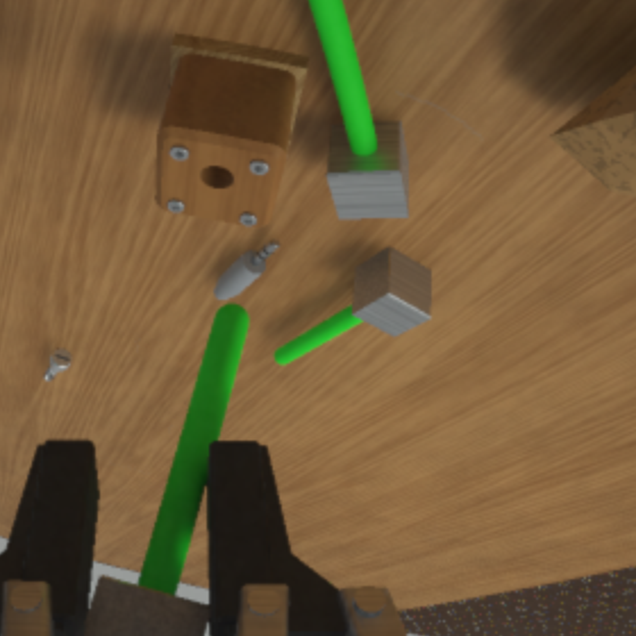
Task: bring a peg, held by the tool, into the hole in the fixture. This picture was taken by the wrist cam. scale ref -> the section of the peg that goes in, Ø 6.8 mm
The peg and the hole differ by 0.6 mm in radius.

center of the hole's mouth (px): (216, 177)
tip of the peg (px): (235, 306)
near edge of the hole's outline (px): (218, 166)
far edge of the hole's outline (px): (215, 188)
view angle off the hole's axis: 49°
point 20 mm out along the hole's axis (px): (202, 247)
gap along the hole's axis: 36.3 mm
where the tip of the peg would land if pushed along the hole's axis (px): (259, 168)
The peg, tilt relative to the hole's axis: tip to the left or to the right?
right
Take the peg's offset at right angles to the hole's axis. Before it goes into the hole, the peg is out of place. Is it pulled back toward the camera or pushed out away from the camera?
Pulled back
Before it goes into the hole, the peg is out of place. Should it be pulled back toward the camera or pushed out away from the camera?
Pushed out
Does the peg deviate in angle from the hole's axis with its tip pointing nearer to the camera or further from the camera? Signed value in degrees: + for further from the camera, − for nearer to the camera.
0
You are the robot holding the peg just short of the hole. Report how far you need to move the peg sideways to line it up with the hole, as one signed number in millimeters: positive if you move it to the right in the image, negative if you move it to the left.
-8.8 mm
